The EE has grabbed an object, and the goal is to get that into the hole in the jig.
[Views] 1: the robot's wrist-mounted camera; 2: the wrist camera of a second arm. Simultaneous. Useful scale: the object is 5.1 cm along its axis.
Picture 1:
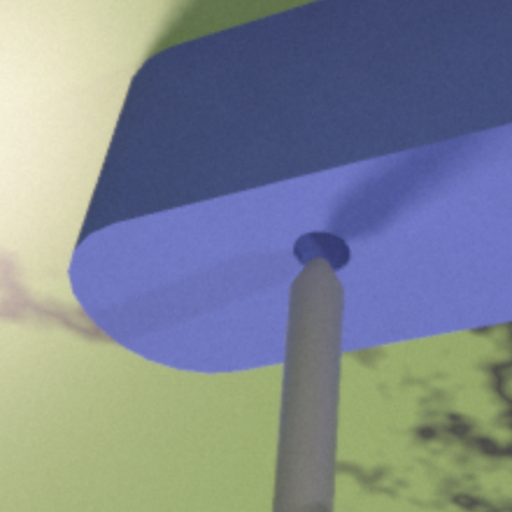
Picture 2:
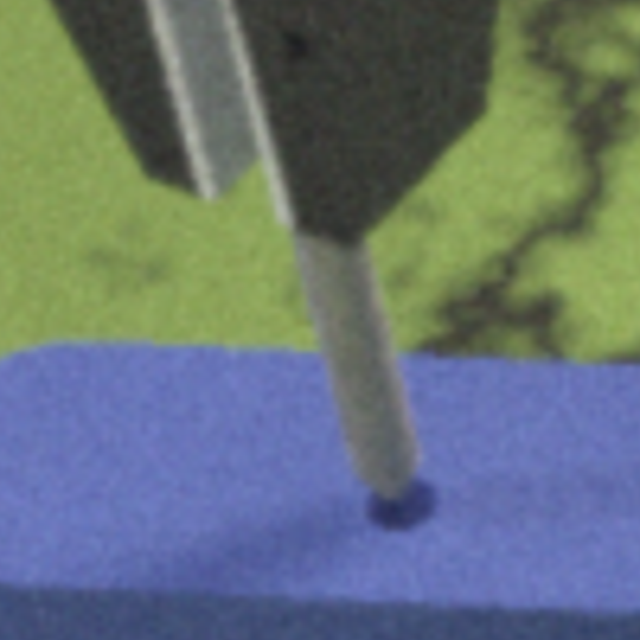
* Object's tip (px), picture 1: (318, 264)
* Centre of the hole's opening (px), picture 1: (322, 252)
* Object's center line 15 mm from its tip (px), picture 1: (309, 416)
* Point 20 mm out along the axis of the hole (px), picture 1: (286, 446)
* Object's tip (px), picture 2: (392, 489)
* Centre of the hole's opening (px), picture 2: (400, 501)
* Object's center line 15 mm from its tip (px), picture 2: (351, 323)
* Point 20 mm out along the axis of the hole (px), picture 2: (357, 299)
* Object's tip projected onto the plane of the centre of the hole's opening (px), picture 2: (396, 507)
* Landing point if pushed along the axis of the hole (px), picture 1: (321, 248)

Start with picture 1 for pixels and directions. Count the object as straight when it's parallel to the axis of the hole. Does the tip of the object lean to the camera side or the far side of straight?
It leans to the camera side, by 2°.

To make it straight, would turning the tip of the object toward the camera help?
No

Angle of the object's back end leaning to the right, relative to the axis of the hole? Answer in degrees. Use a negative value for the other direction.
6

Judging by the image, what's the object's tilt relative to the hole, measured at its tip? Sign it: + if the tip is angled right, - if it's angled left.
-6°

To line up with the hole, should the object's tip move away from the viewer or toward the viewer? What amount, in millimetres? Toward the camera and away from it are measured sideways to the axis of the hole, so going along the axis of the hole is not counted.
0.5 mm away

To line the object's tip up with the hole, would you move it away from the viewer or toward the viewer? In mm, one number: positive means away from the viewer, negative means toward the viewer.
0.5
